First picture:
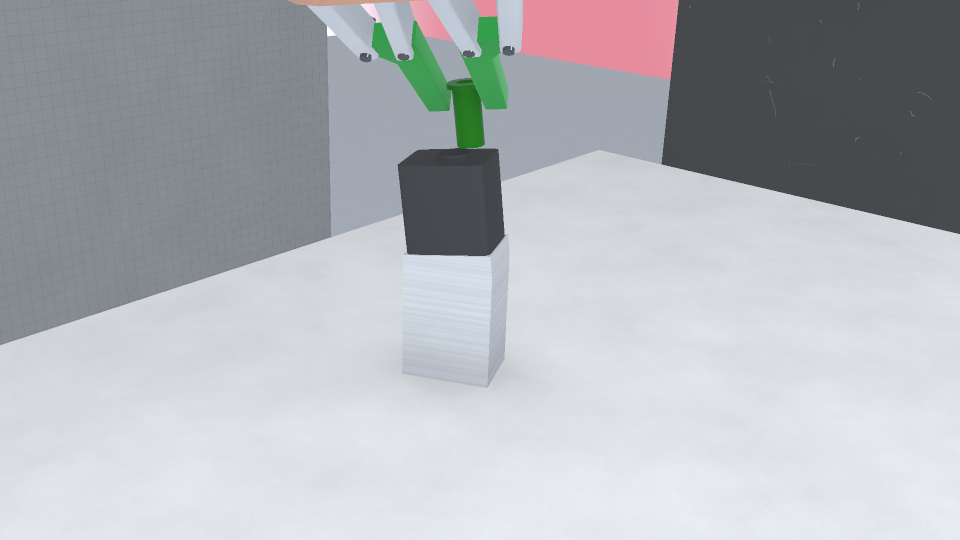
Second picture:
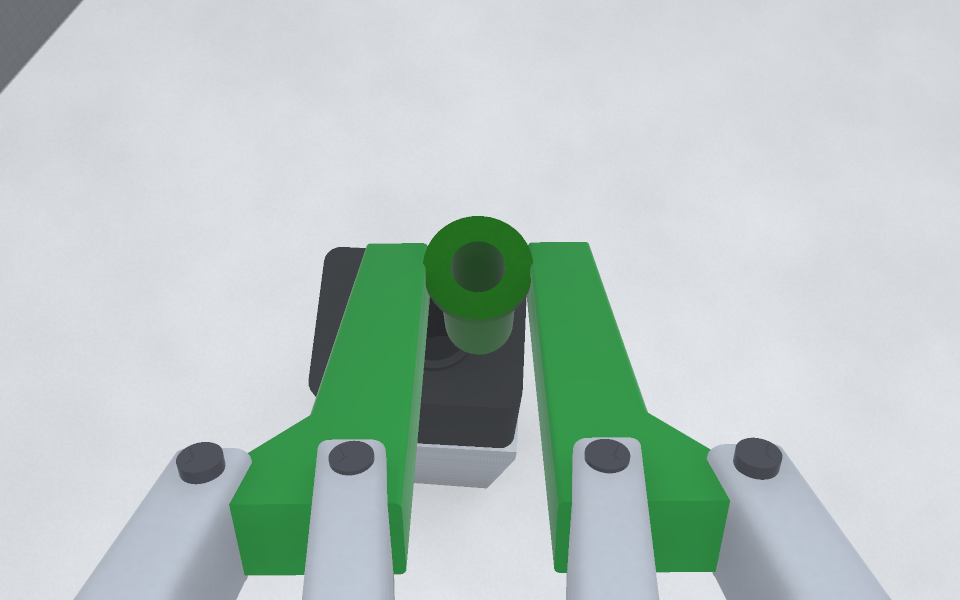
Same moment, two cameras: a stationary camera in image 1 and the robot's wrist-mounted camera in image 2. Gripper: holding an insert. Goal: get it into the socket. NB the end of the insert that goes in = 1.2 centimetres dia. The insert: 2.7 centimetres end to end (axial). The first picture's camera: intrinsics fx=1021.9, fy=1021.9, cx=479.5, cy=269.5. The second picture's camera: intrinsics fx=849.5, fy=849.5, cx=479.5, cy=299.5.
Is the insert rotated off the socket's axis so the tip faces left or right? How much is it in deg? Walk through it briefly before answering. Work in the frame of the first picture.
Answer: Tip at (471, 144)
20 mm back along its center line: (466, 98)
If it were straight, that would be at (467, 98)
The difference has a component of 0.4 px left
At about 2.38 px/mm, that's 0.4 / 2.38 = 0.2 mm
Its rear end leans asin(0.2 / 20) = 1° that way, so its tip points right
Answer: 1° right

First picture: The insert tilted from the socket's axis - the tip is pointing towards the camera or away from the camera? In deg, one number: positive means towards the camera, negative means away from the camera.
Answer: -1

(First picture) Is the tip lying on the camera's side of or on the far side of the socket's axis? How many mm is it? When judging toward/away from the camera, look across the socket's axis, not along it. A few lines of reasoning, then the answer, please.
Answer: The first picture: tip at (471, 144), socket at (453, 152)
The second picture: tip at (479, 321), socket at (434, 325)
Let g be the gap along the axis, d the offset away from the first picture's camera, and s the offset to the right in the first picture
s ≈ 7.8 mm
In the first picture it looks 2.5 mm out along the axis: 0.97 g + 0.23 d = 2.5
In the second picture it looks -0.7 mm out along the axis: 0.32 g + 0.95 d + 0.07 s = -0.7
Solving: g = 3.1 mm, d = -2.4 mm
Answer: 2.4 mm to the camera's side
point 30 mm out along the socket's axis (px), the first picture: (447, 82)
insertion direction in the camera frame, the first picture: [0.08, 0.94, 0.34]
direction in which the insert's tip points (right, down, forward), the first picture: [0.08, 0.93, 0.36]
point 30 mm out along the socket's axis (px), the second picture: (423, 261)
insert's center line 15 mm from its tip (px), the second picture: (478, 293)
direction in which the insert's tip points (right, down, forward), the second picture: [0.00, 0.32, 0.95]
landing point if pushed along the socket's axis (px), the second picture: (479, 327)
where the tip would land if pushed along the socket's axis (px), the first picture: (471, 152)
